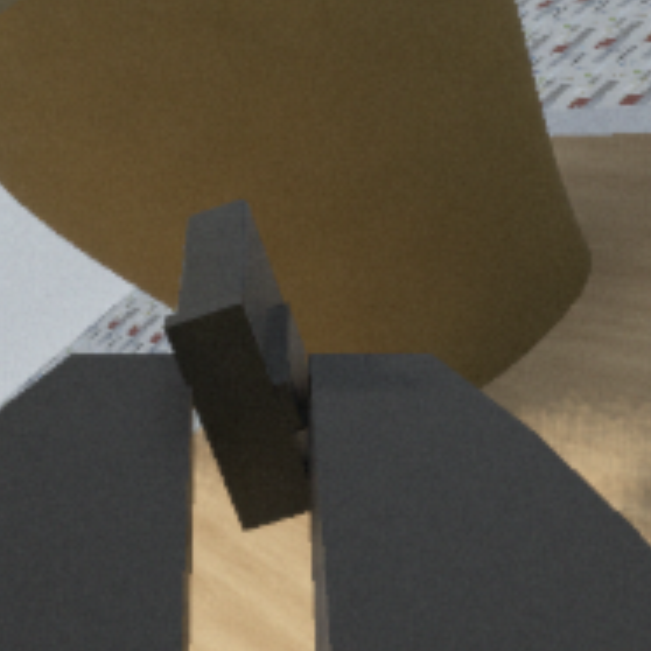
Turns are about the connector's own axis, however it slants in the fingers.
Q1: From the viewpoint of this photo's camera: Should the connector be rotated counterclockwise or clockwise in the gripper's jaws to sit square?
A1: clockwise
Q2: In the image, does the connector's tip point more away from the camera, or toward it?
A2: away
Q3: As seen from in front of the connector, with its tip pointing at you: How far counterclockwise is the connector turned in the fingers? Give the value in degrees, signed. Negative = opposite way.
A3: -19
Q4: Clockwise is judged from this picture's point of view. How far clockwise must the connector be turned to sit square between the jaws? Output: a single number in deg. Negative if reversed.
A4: +19
